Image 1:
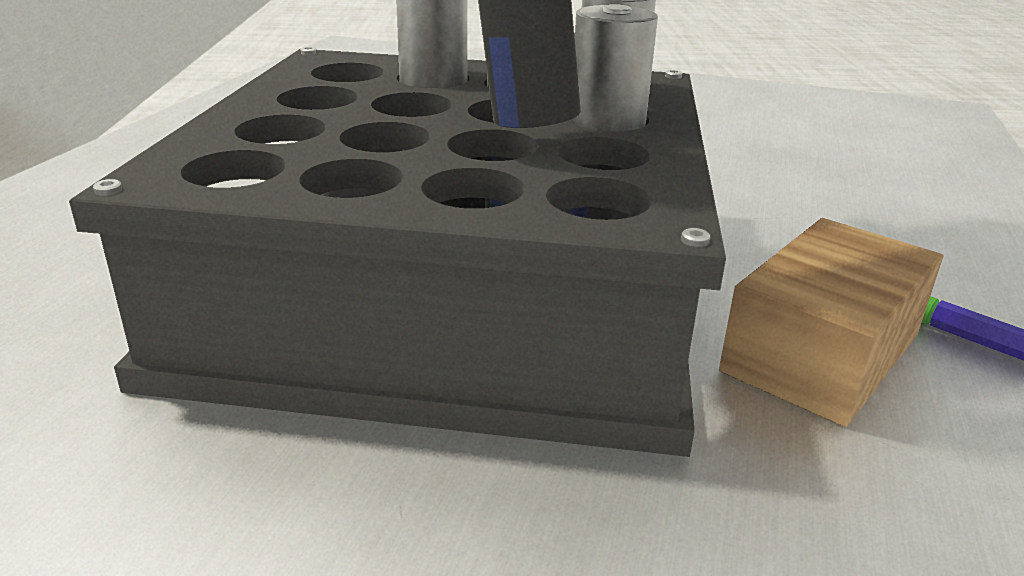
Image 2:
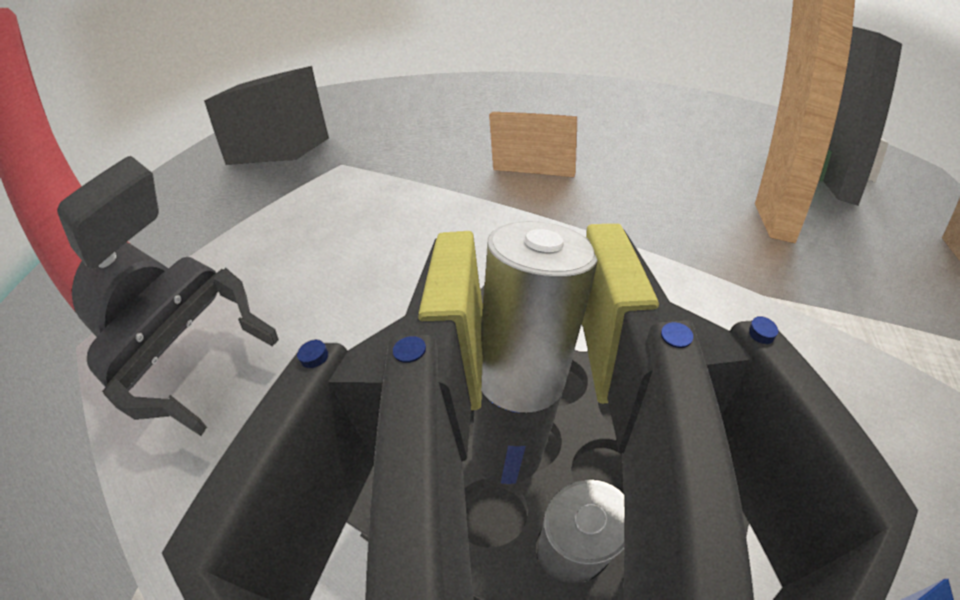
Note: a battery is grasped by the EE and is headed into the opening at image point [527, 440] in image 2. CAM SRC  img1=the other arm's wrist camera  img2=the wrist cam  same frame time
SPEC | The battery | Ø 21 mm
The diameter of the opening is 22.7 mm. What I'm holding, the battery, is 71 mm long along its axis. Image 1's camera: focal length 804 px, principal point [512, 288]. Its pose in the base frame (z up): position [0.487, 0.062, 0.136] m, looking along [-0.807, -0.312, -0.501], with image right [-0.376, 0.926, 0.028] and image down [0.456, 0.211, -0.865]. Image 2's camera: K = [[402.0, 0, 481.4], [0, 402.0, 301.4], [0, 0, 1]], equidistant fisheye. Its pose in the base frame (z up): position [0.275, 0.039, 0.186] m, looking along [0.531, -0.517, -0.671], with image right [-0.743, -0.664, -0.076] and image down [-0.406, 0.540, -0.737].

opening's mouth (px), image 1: [492, 144]
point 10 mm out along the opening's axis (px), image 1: [493, 105]
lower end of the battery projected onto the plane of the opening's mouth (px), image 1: [535, 150]
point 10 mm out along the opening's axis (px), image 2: [528, 426]
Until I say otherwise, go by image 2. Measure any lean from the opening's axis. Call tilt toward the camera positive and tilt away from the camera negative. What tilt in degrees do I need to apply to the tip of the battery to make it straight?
-6°
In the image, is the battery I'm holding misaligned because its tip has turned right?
No
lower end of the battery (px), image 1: [537, 117]
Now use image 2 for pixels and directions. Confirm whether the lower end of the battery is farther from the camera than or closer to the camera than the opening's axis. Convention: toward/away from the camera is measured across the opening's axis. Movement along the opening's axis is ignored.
closer
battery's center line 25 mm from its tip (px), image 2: [516, 402]
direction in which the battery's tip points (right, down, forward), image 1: [0.12, 0.90, 0.42]
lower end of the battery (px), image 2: [506, 454]
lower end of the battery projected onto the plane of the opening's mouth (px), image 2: [507, 465]
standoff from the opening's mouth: 0.84 cm
